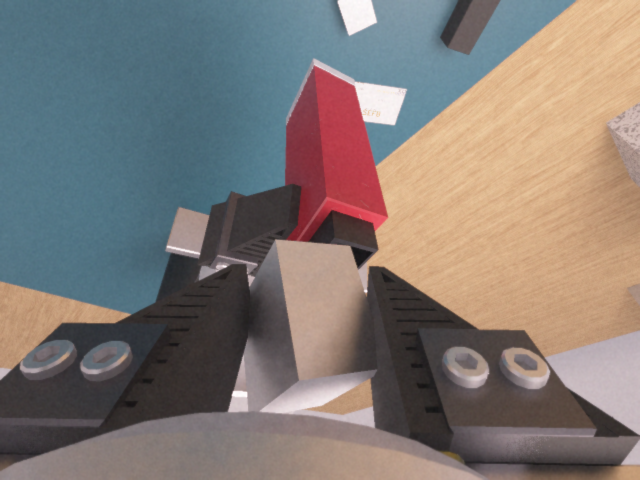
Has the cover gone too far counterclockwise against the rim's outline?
Yes
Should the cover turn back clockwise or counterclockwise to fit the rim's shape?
clockwise
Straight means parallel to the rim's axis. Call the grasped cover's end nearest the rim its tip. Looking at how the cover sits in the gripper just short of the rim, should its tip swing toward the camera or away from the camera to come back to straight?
Its tip should swing 5° away from the camera.
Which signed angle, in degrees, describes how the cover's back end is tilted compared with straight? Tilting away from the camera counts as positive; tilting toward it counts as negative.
+5°
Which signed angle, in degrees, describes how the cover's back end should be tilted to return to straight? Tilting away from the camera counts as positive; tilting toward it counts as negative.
-5°
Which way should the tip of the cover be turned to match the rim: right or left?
Right
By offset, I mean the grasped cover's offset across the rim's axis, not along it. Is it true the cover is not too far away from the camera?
Yes
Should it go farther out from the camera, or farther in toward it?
Farther out from the camera, 16 mm.
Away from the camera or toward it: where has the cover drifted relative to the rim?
Toward it
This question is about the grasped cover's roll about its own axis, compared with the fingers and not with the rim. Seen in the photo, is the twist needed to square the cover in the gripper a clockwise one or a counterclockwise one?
It's a counterclockwise twist.
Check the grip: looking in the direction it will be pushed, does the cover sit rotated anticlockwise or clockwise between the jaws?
It sits rotated clockwise between the jaws.
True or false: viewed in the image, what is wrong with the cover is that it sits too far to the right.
False
